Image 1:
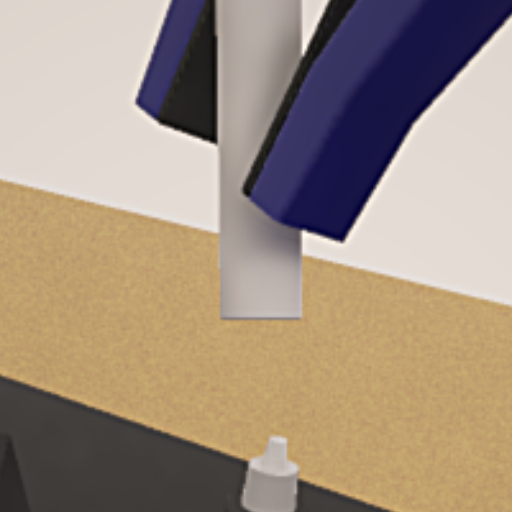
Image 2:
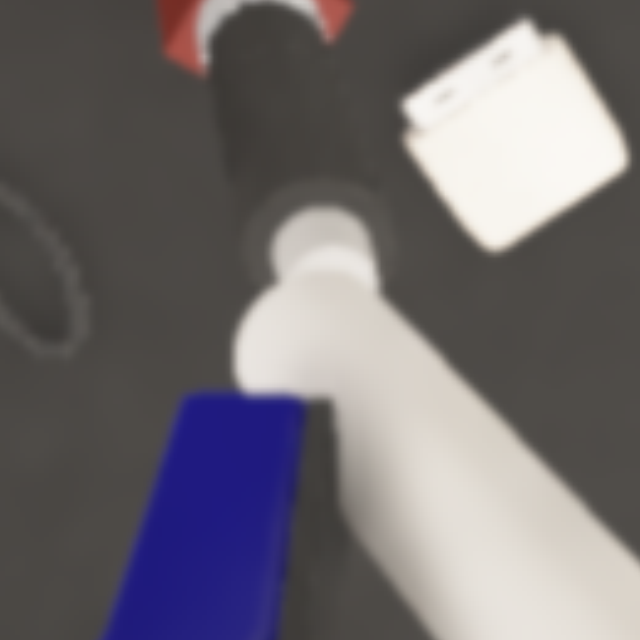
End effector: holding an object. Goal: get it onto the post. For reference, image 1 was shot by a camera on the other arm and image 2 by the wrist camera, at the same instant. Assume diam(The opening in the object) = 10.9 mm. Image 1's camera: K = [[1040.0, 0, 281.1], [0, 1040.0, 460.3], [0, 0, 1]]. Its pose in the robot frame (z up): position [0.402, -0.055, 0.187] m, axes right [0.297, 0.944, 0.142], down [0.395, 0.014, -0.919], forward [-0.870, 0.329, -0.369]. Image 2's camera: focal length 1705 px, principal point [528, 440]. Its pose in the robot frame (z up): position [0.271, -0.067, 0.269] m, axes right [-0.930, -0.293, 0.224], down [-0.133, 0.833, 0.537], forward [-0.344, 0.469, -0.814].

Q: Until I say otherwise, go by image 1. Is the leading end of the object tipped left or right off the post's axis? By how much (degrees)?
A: right, 9 degrees
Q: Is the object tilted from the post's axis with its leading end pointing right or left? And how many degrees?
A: right, 9 degrees
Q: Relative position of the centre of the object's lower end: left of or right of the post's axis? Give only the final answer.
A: left
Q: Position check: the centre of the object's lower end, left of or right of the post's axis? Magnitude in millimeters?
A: left, 6.1 mm
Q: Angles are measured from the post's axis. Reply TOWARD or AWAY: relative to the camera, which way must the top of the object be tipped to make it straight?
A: TOWARD
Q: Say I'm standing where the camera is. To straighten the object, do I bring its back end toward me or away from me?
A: Toward
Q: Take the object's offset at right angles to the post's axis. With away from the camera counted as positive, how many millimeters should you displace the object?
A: 10.7 mm
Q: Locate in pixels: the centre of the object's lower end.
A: [260, 319]
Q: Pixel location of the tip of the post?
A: [278, 439]
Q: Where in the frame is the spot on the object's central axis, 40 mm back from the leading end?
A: [259, 71]
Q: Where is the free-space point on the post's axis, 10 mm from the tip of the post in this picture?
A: [285, 388]
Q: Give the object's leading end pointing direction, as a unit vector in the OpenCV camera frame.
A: [0.00, 0.99, 0.13]
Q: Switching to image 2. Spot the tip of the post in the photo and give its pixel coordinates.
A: [338, 312]
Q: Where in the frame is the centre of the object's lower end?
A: [310, 341]
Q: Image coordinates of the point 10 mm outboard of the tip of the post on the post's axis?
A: [352, 362]
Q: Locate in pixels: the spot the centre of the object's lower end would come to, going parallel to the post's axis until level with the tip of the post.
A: [279, 215]
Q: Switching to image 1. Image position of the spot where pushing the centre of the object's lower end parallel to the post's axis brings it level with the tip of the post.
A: [242, 455]
